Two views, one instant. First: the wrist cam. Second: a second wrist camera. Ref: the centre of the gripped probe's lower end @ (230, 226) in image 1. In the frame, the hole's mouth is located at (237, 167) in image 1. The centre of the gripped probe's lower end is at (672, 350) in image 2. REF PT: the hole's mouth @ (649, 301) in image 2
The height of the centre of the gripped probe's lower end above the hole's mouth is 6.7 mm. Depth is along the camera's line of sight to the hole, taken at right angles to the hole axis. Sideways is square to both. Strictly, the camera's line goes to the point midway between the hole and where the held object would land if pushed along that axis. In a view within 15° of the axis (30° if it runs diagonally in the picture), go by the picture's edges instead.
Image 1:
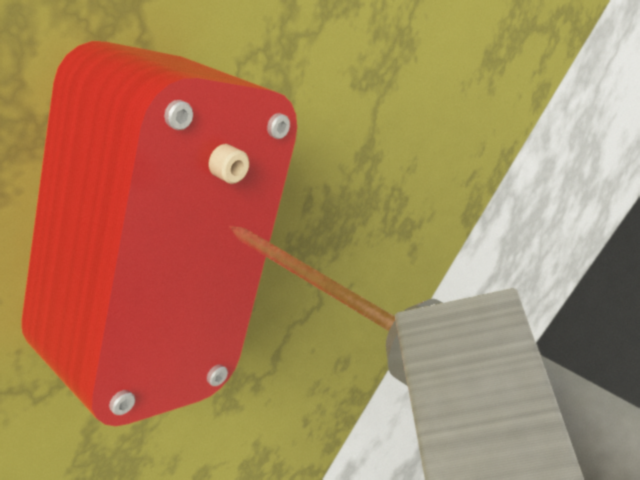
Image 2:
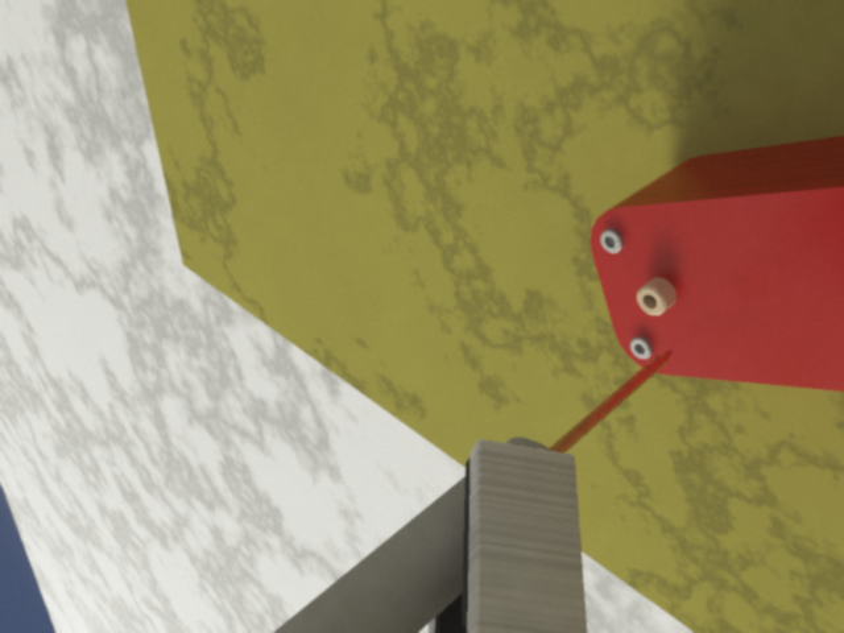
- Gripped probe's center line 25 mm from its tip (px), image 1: (357, 303)
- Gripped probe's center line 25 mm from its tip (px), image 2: (575, 434)
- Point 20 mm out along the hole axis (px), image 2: (576, 359)
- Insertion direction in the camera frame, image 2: [0.70, -0.44, 0.56]
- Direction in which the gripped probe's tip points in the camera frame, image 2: [0.70, -0.44, 0.56]
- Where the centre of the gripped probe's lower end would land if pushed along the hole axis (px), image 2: (694, 330)
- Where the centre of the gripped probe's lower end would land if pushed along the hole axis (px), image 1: (202, 210)
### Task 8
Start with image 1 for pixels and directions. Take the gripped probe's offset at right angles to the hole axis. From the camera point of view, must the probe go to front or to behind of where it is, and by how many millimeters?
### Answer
To behind, 2.1 mm
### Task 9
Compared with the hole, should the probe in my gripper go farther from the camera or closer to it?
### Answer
It should go farther from the camera.
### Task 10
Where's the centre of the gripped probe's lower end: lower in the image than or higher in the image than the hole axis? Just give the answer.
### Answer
Lower
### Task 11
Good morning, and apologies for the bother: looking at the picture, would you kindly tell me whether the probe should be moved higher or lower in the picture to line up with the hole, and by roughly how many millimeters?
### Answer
Higher, by 8.3 mm
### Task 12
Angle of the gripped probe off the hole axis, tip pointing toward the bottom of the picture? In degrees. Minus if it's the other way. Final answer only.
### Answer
0.0
